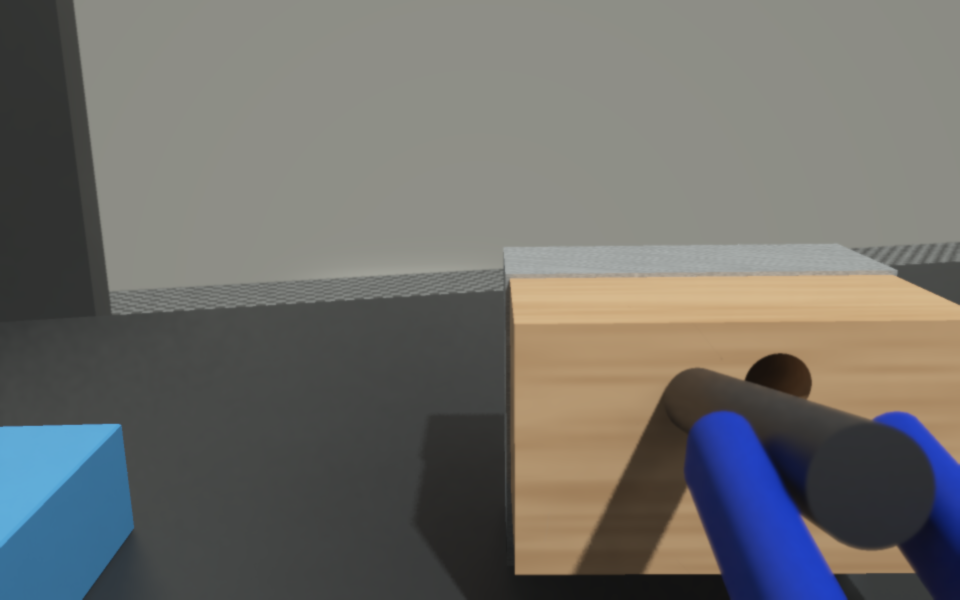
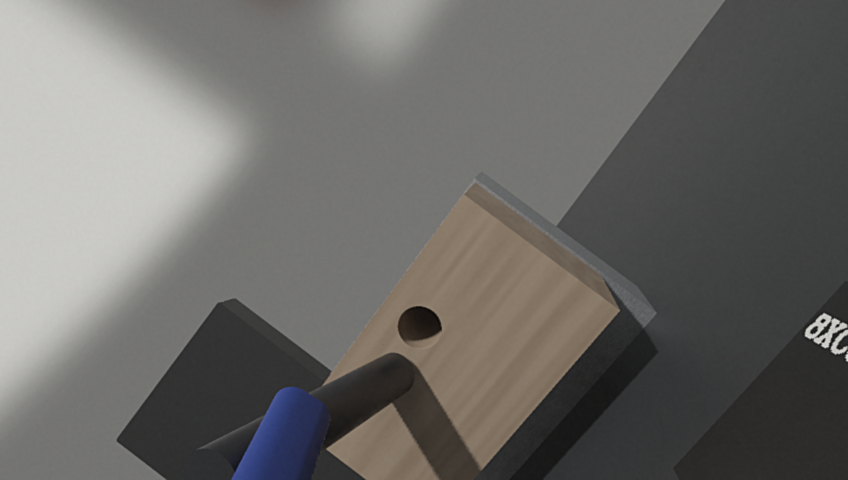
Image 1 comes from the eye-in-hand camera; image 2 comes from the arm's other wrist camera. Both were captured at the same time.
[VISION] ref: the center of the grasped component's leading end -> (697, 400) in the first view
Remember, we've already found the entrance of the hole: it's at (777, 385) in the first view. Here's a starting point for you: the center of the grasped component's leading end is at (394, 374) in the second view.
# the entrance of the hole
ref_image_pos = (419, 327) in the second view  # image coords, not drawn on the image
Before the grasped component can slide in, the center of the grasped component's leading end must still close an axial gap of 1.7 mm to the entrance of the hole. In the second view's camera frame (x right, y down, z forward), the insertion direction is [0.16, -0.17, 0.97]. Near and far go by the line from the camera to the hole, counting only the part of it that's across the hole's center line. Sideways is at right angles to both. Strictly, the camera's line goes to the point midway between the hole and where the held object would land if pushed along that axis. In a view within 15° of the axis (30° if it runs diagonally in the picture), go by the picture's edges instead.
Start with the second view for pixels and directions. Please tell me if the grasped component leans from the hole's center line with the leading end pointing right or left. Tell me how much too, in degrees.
14° right
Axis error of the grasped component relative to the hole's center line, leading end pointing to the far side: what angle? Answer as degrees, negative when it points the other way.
1
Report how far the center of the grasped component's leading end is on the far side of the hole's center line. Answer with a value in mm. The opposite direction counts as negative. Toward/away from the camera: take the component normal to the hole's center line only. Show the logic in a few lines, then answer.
The second view: leading end at (394, 374), hole at (419, 327)
The first view: leading end at (697, 400), hole at (777, 385)
Let g be the gap along the axis, d the offset away from the second view's camera, and s the offset to the right in the second view
s ≈ -0.1 mm
In the second view it looks 15.4 mm out along the axis: 0.36 g + 0.93 d = 15.4
In the first view it looks -7.5 mm out along the axis: 0.45 g - 0.52 d + 0.73 s = -7.5
Solving: g = 1.8 mm, d = 15.9 mm
Final answer: 15.9
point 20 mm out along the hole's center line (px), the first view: (816, 425)
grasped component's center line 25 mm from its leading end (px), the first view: (732, 418)
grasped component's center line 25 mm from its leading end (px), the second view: (353, 398)
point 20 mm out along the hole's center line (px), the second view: (406, 352)
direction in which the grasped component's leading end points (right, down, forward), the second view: [0.36, -0.03, 0.93]
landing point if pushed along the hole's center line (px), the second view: (395, 371)
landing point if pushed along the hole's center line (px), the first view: (695, 397)
